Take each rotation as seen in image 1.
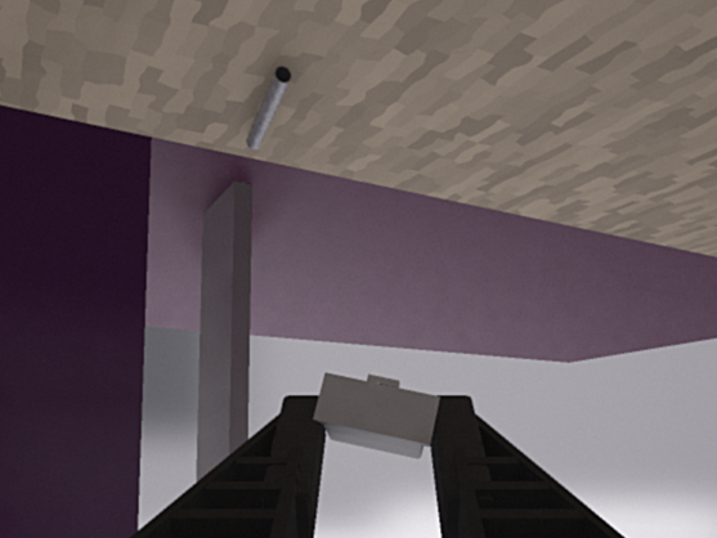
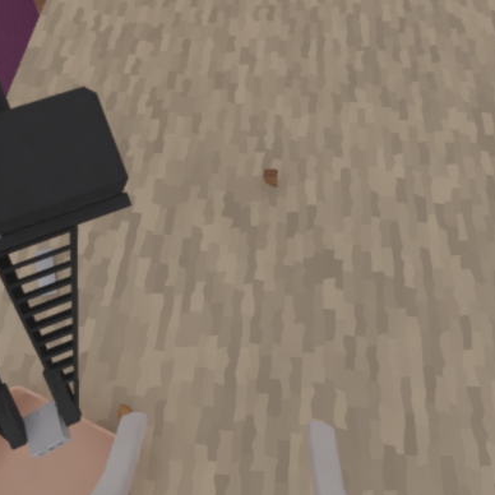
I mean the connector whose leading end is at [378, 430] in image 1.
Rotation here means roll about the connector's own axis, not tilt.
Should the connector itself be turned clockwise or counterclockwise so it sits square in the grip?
Counterclockwise

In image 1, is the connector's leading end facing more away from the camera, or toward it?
Away
